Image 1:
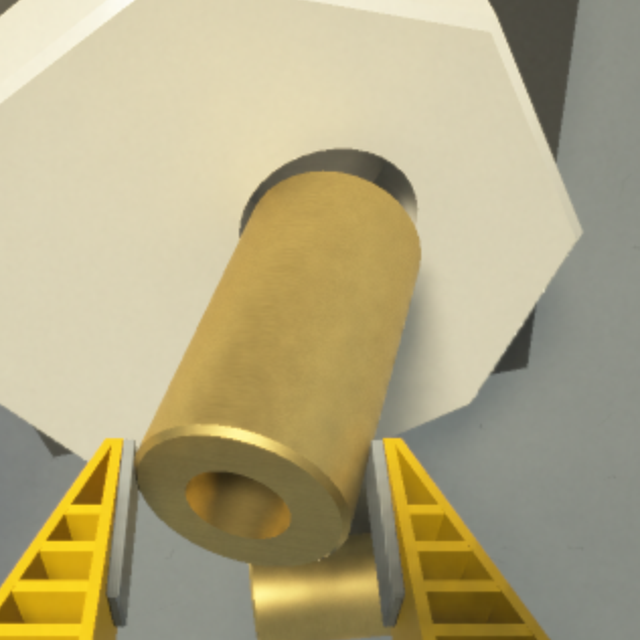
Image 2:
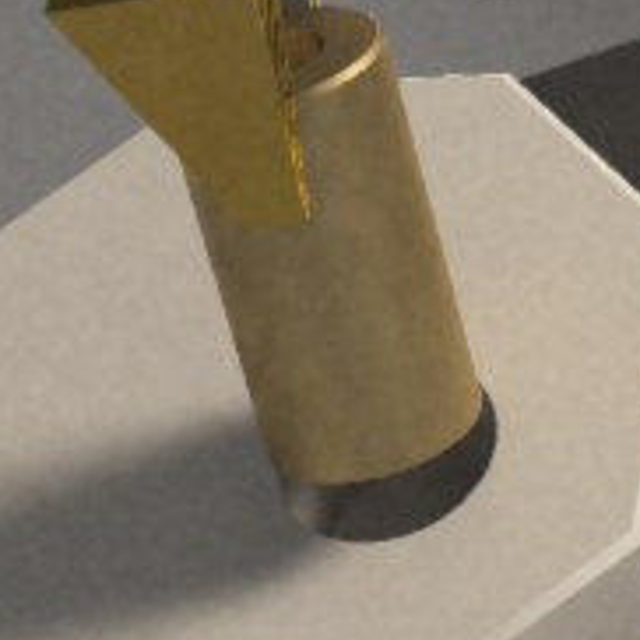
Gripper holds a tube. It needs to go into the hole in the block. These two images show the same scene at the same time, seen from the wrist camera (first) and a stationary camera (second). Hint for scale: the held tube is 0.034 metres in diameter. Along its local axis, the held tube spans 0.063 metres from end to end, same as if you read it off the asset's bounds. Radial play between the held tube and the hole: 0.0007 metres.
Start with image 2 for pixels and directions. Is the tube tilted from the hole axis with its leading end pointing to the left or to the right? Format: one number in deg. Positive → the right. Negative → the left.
-9

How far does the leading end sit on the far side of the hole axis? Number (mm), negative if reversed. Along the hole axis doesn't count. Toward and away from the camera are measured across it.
0.1

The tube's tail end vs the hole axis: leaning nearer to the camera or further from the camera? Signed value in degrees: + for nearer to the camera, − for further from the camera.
-20
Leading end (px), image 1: (332, 250)
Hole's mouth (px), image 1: (328, 228)
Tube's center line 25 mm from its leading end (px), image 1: (300, 336)
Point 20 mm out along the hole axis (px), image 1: (344, 297)
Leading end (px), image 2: (373, 422)
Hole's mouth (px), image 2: (386, 447)
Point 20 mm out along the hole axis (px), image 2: (348, 369)
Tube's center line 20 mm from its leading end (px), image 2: (341, 309)
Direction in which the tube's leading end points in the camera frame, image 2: [0.25, 0.86, 0.44]
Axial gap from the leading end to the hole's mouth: 6.5 mm
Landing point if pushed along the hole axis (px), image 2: (385, 447)
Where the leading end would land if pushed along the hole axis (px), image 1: (327, 228)
